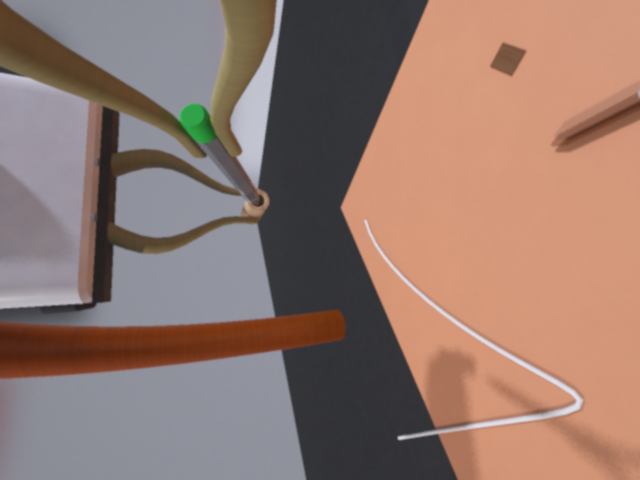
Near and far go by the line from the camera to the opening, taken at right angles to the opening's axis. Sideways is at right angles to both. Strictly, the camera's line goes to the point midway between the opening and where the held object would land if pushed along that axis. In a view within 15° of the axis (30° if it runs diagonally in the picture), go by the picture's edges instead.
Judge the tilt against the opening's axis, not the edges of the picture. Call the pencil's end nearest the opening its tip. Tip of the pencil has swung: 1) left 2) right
2

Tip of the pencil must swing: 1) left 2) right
1

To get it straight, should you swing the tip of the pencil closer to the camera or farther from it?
closer

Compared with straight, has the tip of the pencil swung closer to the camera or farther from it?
farther

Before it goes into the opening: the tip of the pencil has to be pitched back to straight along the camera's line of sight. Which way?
Toward the lens

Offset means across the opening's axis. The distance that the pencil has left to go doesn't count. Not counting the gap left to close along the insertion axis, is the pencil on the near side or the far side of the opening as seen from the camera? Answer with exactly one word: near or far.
near
